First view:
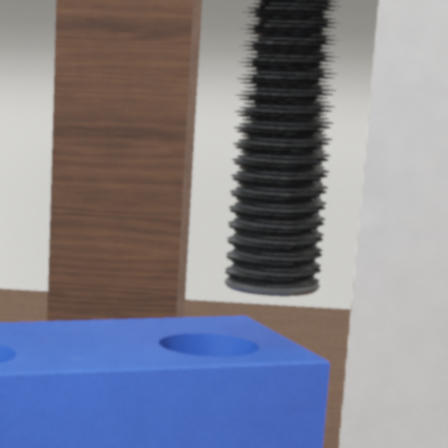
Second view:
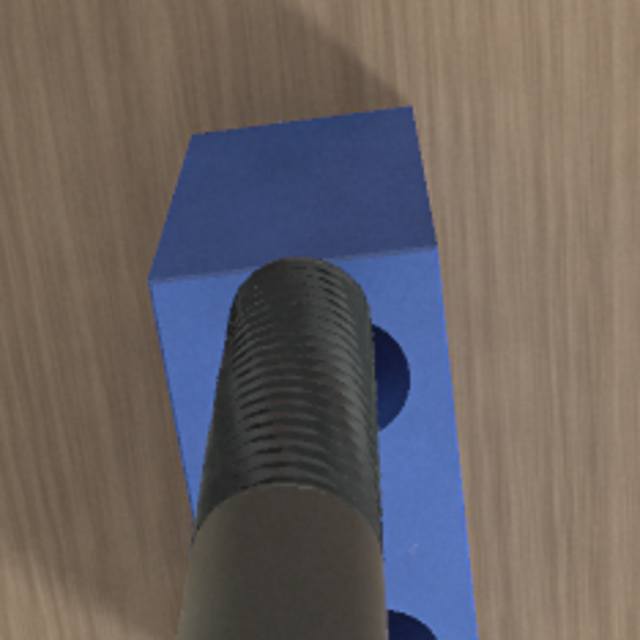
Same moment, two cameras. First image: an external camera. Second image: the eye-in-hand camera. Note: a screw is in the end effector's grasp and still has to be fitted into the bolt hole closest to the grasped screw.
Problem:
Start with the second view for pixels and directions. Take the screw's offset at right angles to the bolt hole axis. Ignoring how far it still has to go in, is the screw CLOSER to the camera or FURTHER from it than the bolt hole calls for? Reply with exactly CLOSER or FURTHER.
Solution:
CLOSER
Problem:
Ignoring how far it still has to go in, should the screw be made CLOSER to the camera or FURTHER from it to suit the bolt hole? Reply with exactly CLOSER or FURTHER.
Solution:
FURTHER
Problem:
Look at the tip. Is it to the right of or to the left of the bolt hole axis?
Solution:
left
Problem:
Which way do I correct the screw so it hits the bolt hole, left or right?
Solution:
right
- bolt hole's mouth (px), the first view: (208, 344)
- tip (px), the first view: (271, 287)
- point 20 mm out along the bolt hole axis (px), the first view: (214, 246)
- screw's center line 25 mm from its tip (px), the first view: (280, 164)
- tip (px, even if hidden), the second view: (299, 320)
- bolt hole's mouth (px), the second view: (341, 380)
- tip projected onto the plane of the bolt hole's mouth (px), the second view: (301, 292)
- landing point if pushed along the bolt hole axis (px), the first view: (267, 337)
